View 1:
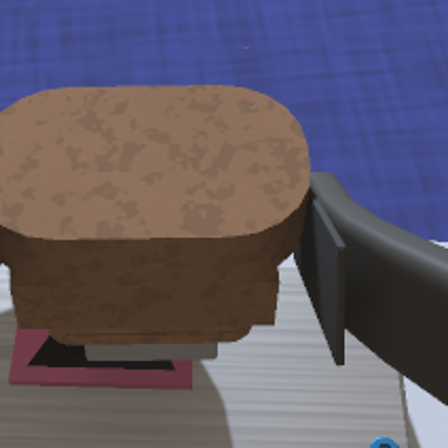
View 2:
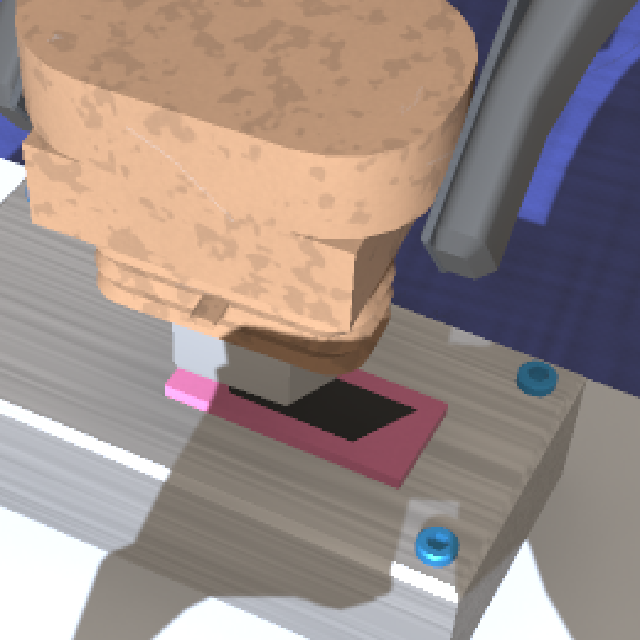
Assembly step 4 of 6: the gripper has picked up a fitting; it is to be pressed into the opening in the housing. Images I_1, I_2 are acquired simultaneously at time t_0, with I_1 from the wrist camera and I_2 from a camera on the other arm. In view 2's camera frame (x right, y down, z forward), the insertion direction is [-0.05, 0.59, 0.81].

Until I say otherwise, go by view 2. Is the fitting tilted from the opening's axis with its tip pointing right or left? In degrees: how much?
Right, 1°
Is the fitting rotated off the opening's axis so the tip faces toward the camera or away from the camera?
Away
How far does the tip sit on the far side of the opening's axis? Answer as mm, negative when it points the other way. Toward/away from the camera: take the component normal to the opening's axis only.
4
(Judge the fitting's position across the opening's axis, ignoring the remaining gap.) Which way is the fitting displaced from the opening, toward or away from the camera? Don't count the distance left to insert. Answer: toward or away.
away
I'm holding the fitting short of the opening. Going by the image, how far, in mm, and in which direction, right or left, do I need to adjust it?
9 mm, right
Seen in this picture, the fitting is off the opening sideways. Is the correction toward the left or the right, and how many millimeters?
Toward the right, 9 mm
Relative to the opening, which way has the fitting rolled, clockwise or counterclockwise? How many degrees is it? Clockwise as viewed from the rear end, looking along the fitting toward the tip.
Counterclockwise, 3°
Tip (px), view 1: (152, 344)
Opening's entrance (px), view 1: (103, 345)
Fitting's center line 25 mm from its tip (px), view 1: (148, 266)
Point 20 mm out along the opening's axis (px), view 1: (95, 290)
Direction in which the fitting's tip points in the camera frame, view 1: [0.01, 0.70, 0.71]
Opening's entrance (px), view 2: (306, 394)
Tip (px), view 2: (242, 369)
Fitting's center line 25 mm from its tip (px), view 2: (243, 226)
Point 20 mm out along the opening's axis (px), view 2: (316, 277)
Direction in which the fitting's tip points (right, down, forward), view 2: [-0.02, 0.55, 0.84]
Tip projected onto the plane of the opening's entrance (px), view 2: (242, 370)
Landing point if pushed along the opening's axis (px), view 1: (152, 345)
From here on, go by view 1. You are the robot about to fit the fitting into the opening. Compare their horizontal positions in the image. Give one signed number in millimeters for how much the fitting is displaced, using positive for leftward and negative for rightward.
-9 mm
